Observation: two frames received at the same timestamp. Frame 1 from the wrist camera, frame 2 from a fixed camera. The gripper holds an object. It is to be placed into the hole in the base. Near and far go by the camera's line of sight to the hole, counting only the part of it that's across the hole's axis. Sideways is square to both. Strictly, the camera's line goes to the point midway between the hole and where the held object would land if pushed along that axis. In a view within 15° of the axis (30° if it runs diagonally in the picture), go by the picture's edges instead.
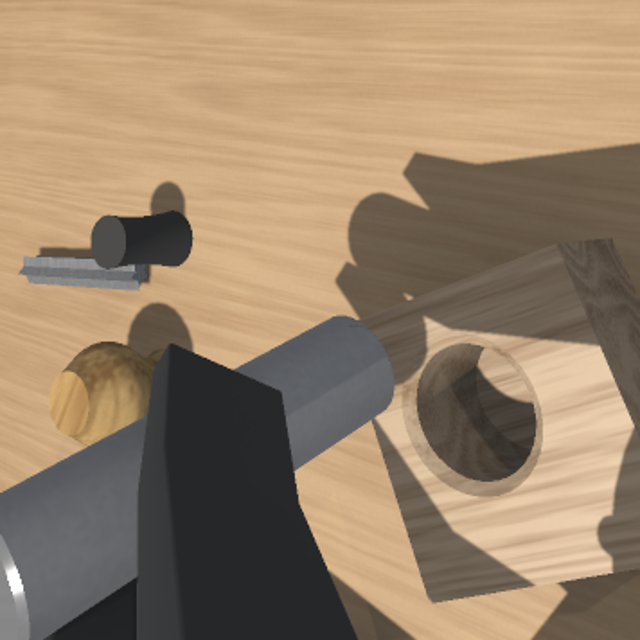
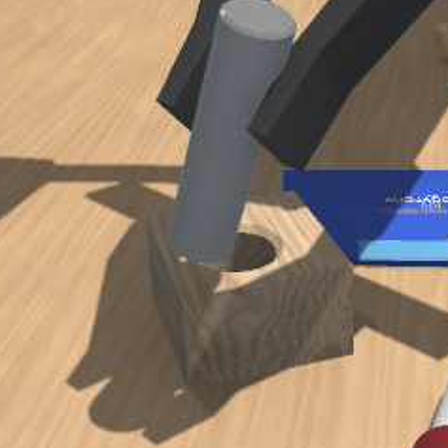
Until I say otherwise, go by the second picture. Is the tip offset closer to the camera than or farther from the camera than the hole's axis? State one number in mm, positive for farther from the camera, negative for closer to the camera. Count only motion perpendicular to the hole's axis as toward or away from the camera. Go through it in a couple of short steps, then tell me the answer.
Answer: The second picture: tip at (199, 241), hole at (236, 246)
The first picture: tip at (358, 362), hole at (468, 413)
Let g be the gap along the axis, d the offset away from the second picture's camera, and s the offset to the right in the second picture
s ≈ -9.6 mm
In the second picture it looks 1.5 mm out along the axis: 0.86 g + 0.51 d + 0.01 s = 1.5
In the first picture it looks 13.6 mm out along the axis: 0.48 g - 0.83 d + 0.29 s = 13.6
Solving: g = 10.1 mm, d = -13.9 mm
Answer: -13.9

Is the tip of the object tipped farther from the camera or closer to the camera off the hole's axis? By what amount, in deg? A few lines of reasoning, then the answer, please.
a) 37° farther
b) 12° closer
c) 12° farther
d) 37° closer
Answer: If it were straight, the object would be seen about 60° from end-on
It's seen about 48° from end-on
Its tail end leans 60 - 48 = 12° closer to the camera, so its tip points farther from the camera
Answer: c

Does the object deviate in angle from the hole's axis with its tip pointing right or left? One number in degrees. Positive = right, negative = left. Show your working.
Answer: Tip at (199, 241)
50 mm back along its center line: (242, 79)
If it were straight, that would be at (187, 55)
The difference has a component of 53.0 px right
At about 4.36 px/mm, that's 53.0 / 4.36 = 12.2 mm
Its tail end leans asin(12.2 / 50) = 14° that way, so its tip points left
Answer: -14

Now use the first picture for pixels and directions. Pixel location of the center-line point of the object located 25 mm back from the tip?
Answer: (248, 428)

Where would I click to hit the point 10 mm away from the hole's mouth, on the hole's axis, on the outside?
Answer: (440, 425)

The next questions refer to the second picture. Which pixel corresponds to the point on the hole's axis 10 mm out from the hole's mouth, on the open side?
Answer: (234, 214)

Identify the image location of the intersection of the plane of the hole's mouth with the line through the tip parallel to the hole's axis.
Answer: (201, 276)

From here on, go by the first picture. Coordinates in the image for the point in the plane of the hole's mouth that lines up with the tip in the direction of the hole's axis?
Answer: (389, 354)

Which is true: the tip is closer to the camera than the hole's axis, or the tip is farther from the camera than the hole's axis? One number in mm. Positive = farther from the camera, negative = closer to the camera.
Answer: 11.0

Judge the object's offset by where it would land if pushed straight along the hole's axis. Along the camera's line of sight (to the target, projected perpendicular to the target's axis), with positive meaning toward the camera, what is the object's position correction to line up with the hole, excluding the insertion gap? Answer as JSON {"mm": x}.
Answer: {"mm": 11.0}
